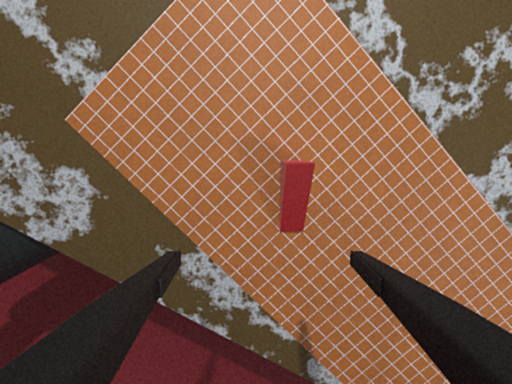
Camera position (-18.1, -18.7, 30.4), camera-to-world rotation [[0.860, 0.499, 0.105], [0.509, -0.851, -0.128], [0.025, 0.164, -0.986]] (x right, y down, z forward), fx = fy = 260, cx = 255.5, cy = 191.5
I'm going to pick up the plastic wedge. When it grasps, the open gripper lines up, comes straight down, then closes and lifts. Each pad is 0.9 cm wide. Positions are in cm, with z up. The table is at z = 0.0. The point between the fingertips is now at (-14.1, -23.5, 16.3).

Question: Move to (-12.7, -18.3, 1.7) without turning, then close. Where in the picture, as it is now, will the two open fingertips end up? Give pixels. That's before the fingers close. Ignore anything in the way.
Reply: (248, 170) and (335, 171)

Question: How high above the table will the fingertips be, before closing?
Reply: 1.7 cm

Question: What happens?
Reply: It's held firmly, and lifts cleanly.
